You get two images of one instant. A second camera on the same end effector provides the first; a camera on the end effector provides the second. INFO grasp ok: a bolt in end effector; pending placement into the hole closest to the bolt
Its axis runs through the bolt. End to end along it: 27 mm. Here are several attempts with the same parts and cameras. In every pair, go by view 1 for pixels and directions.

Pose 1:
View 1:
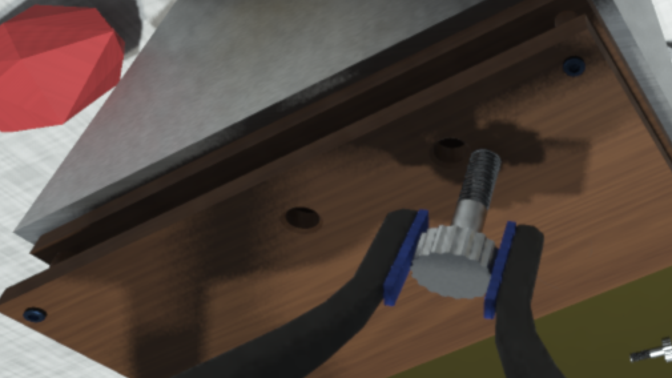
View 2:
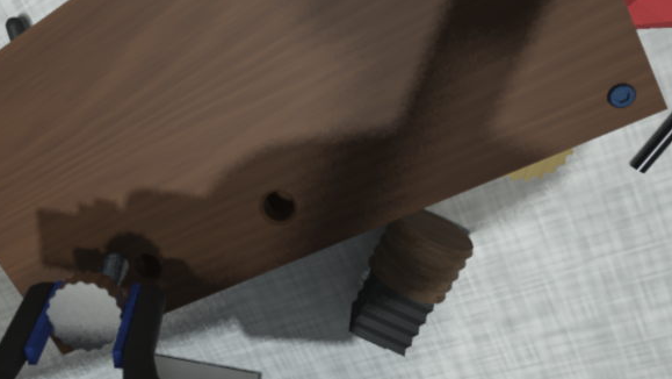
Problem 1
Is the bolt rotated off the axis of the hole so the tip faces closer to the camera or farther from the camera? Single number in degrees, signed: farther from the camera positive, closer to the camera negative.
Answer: -7

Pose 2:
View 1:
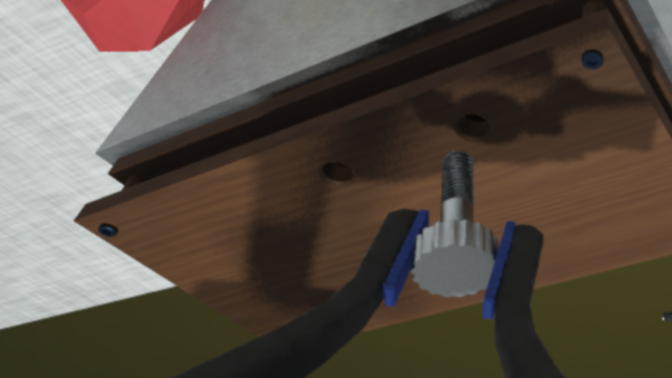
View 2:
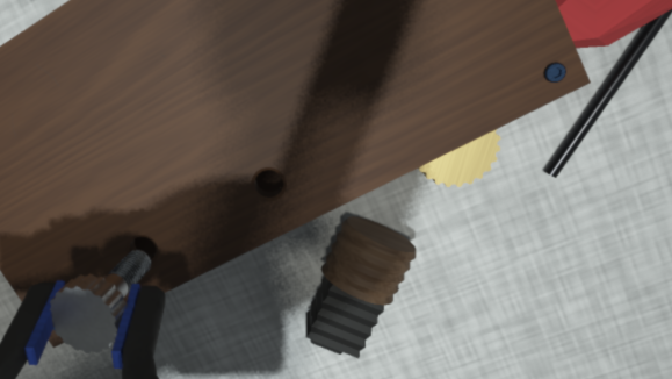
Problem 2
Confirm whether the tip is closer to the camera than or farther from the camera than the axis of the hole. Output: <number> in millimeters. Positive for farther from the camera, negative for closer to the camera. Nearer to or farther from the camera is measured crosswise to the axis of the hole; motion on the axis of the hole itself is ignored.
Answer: 1.1
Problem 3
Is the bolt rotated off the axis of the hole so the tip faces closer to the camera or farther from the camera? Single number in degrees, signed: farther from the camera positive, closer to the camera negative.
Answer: 5

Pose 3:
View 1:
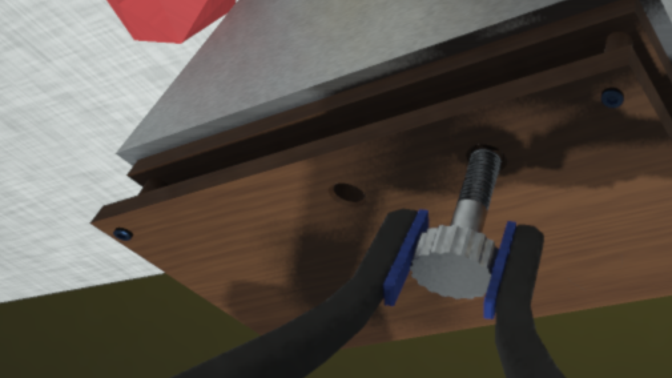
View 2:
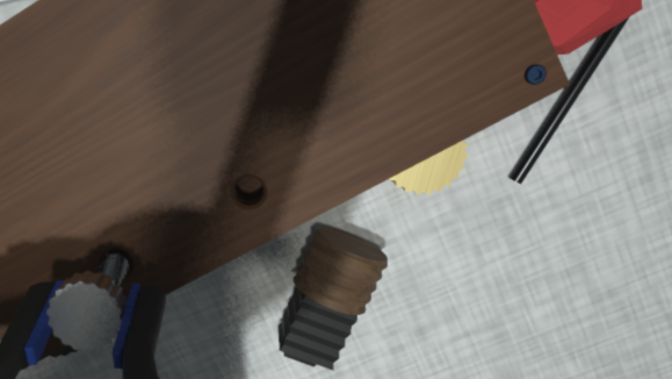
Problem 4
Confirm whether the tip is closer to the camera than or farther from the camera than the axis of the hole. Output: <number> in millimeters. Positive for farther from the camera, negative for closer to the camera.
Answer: -0.2
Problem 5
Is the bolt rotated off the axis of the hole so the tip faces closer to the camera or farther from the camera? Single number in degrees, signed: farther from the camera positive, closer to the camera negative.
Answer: 0
